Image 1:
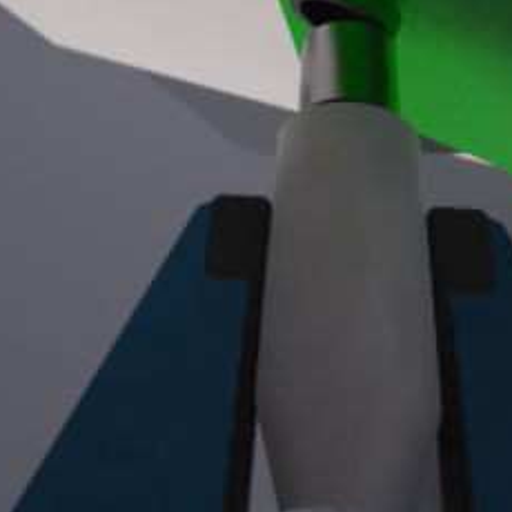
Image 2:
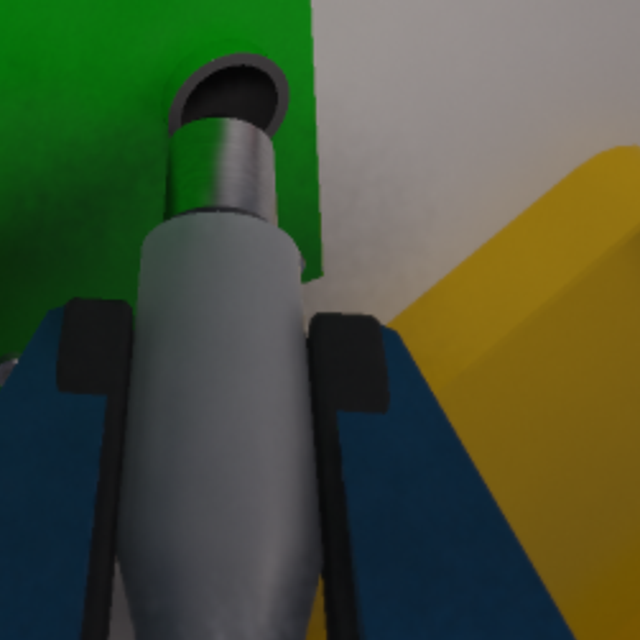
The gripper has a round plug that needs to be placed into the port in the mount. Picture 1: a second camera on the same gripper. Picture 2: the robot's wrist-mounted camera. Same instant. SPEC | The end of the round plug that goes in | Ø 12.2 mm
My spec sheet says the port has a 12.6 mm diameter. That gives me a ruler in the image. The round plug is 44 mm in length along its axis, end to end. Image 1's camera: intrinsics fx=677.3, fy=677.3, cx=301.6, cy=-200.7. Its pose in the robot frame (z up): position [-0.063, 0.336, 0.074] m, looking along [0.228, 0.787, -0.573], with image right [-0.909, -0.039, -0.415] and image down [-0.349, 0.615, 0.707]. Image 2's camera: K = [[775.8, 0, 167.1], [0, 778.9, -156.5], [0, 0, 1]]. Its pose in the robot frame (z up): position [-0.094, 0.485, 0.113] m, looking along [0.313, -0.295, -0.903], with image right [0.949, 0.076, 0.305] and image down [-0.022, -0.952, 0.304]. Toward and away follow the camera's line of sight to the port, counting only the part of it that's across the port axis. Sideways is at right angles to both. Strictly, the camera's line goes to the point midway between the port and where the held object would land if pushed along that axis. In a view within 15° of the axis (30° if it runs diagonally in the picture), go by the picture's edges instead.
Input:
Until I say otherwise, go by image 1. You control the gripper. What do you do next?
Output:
Tilt the round plug's back end 18.2 degrees left and 19.4 degrees farther from the camera, pivoting on its tip. Shift the round plug 0.17 cm left and 0.20 cm farther from the camera. Then push it straight in.
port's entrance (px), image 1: (341,24)
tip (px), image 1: (349,38)
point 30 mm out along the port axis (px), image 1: (238,265)
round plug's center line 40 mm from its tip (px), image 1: (347,447)
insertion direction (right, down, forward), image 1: [0.42, -0.71, 0.57]
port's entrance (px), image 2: (230,110)
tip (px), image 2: (220,136)
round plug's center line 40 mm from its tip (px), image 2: (218,602)
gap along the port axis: 0.20 cm
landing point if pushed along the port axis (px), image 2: (214,125)
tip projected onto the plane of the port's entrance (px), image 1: (354,24)
